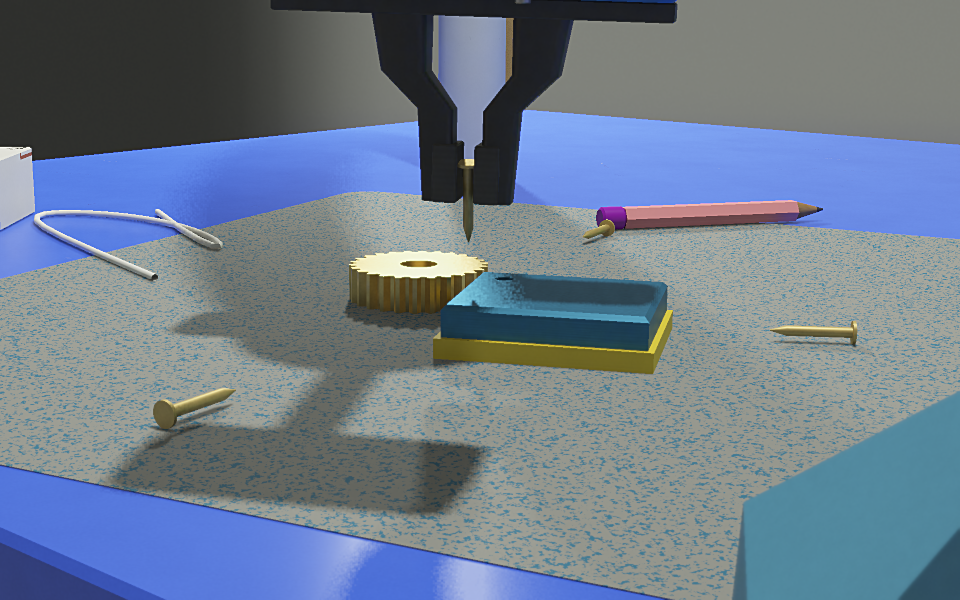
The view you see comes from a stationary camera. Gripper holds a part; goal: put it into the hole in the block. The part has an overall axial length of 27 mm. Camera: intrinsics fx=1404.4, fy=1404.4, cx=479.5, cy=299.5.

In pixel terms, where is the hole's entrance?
(504, 278)

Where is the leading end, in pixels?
(468, 242)

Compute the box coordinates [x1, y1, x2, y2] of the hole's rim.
[495, 276, 512, 280]

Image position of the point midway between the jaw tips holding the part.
(467, 200)

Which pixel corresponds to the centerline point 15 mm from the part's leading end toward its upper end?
(468, 197)

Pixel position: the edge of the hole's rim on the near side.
(504, 280)

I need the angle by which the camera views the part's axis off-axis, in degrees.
70

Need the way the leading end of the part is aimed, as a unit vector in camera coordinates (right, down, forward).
[0.00, 0.93, 0.37]

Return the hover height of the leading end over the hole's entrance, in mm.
13.2

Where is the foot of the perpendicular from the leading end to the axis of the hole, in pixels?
(504, 239)

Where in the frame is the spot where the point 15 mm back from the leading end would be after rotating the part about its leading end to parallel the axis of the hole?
(468, 196)

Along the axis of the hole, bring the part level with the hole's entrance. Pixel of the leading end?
(468, 282)

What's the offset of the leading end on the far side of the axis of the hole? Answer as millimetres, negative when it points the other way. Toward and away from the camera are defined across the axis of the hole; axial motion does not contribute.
-6.3

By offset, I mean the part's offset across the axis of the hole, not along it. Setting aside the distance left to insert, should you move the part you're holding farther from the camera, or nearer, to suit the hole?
Farther

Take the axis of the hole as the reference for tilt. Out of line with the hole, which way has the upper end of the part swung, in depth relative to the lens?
Toward the lens

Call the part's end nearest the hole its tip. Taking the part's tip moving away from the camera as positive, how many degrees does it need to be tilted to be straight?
-9°

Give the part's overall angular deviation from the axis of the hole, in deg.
9
